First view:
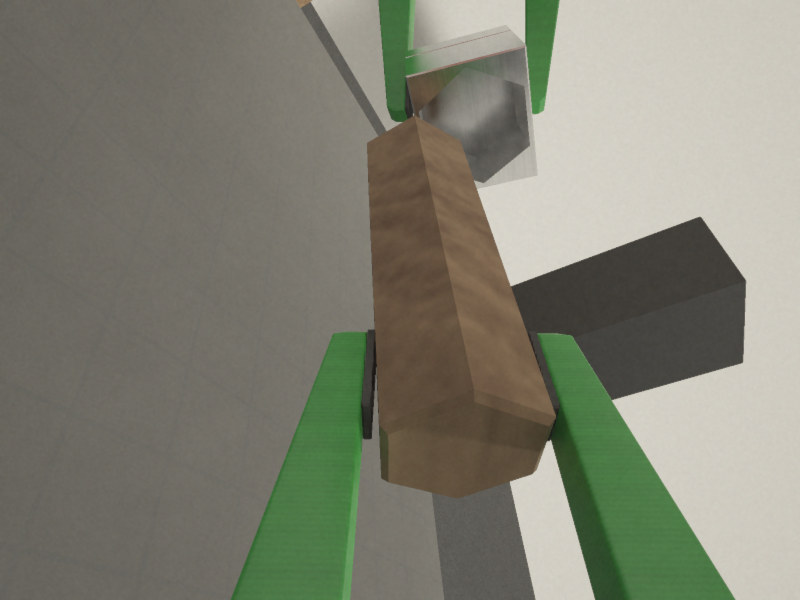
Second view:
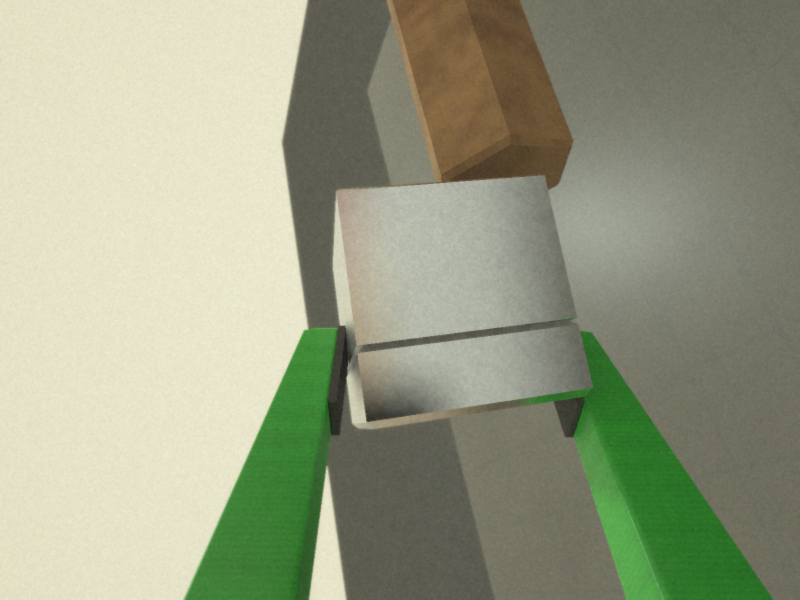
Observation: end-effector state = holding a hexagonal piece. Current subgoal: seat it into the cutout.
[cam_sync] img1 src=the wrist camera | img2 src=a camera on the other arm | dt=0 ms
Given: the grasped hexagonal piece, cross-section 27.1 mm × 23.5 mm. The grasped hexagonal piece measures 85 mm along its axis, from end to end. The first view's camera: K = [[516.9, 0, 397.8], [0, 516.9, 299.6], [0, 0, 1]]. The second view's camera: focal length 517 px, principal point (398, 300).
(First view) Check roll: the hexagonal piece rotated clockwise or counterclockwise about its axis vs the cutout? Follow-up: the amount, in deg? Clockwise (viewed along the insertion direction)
clockwise, 14°
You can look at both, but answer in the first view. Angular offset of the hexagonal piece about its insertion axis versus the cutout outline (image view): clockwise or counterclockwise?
clockwise
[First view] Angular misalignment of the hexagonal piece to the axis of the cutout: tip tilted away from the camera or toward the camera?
toward
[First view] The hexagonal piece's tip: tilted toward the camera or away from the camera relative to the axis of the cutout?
toward
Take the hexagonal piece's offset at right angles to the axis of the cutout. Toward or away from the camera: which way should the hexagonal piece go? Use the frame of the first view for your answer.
Toward the camera
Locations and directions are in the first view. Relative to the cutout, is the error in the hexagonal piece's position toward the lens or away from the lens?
Away from the lens
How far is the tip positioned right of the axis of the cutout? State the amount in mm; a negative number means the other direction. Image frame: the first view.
-18
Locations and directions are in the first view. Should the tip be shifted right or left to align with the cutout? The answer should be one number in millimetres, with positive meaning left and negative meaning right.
-18
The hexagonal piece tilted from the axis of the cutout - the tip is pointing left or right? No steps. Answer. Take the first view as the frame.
left
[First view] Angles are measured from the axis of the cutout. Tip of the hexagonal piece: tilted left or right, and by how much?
Left by 3°
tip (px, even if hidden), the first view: (412, 164)
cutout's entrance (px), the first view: (475, 129)
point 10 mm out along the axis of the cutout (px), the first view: (479, 142)
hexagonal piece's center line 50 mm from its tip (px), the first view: (435, 290)
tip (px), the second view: (505, 183)
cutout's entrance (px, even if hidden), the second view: (421, 226)
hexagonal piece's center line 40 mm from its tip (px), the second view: (453, 21)
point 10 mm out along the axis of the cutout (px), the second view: (412, 173)
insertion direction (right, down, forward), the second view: [0.15, 0.97, -0.22]
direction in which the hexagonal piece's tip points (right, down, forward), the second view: [0.21, 0.92, -0.32]
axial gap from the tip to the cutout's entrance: 8 mm
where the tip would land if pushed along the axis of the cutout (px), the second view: (513, 223)
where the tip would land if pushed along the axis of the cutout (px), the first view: (412, 153)
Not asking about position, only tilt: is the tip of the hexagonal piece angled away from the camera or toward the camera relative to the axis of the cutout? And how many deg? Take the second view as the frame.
toward, 6°
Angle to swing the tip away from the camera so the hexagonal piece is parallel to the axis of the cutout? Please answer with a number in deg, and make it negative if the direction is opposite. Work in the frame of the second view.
6
